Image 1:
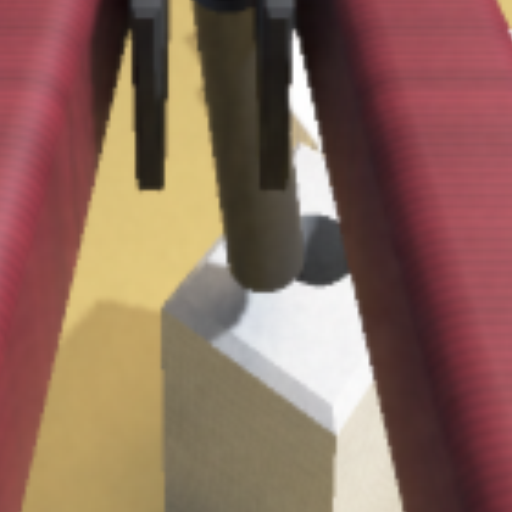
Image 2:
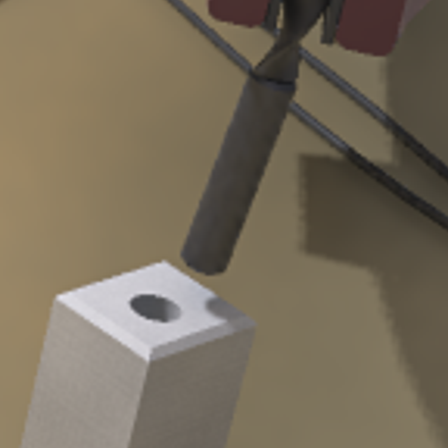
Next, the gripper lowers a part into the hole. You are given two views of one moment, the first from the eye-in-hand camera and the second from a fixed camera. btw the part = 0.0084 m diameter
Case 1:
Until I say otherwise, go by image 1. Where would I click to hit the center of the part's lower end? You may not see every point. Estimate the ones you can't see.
[267, 262]
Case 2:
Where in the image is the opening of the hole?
[316, 249]
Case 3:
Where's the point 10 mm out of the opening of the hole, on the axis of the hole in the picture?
[318, 184]
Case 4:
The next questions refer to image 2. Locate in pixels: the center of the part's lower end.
[202, 264]
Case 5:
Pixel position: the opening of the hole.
[155, 308]
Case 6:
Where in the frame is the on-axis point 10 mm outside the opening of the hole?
[167, 258]
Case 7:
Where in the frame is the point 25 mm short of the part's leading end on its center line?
[248, 143]
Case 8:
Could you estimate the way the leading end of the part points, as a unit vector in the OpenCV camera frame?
[-0.20, 0.85, 0.49]
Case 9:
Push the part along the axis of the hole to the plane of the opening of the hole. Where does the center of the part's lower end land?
[193, 297]
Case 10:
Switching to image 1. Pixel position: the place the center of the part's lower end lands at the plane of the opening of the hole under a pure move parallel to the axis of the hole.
[266, 307]
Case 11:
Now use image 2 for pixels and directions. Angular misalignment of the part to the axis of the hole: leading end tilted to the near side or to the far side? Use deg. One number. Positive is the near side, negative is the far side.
-0.4
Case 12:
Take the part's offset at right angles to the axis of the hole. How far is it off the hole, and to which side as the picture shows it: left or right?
5.9 mm to the right
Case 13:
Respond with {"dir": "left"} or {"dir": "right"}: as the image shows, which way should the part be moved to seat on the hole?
{"dir": "left"}
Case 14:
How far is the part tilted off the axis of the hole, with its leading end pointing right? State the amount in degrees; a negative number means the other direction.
-6.0
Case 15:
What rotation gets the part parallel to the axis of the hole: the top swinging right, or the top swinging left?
Left
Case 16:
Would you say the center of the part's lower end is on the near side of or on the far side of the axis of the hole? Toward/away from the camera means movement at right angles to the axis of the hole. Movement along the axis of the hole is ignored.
Far side
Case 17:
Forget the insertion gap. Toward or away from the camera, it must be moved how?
Toward the camera
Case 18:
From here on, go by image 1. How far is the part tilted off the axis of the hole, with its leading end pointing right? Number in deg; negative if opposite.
6.1
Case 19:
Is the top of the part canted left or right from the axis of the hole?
Left
